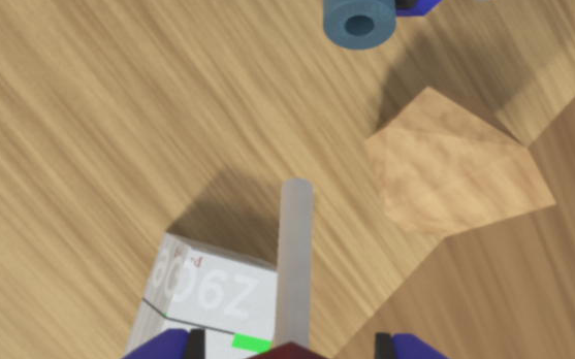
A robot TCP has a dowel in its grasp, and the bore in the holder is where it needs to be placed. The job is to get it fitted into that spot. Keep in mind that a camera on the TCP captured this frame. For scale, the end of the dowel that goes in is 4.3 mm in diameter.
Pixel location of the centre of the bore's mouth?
(359, 26)
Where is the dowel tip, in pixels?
(297, 185)
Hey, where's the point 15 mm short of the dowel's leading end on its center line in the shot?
(293, 283)
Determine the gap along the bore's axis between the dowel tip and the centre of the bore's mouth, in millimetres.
29.5
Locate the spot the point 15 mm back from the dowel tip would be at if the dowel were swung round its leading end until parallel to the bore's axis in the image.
(295, 283)
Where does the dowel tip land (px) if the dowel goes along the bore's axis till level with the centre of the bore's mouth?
(300, 32)
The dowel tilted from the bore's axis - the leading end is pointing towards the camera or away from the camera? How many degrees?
0°
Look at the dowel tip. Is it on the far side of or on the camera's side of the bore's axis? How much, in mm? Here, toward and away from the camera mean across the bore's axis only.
1.0 mm to the far side
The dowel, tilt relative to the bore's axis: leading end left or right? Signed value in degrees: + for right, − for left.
1
